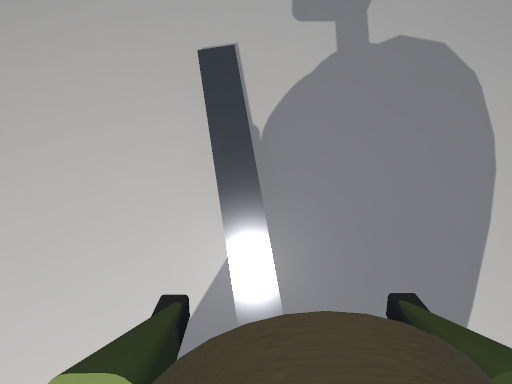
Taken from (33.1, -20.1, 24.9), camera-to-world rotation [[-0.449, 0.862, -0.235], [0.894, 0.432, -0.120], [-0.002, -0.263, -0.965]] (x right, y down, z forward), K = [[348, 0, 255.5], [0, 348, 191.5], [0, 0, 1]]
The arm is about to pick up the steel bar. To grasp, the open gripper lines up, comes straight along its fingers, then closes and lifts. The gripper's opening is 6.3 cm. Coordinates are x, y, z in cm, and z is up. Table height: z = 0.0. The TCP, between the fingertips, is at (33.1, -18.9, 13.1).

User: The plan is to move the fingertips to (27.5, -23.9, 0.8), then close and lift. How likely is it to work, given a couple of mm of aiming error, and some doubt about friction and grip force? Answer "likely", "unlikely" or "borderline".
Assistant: likely

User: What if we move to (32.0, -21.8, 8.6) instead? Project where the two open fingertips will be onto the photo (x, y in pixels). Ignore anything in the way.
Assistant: (166, 249) and (302, 248)

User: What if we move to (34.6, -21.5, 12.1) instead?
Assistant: (109, 308) and (290, 306)
